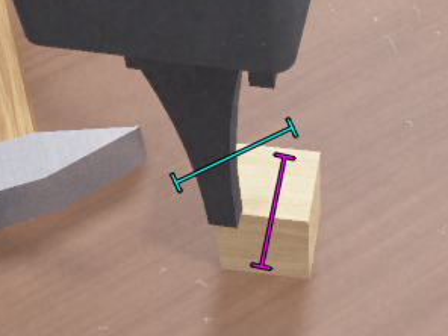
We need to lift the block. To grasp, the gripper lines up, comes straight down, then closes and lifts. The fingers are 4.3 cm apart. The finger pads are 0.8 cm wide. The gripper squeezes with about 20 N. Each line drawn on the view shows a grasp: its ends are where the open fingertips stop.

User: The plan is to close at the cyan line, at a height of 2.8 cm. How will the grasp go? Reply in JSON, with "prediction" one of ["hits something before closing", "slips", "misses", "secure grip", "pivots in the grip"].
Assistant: {"prediction": "slips"}
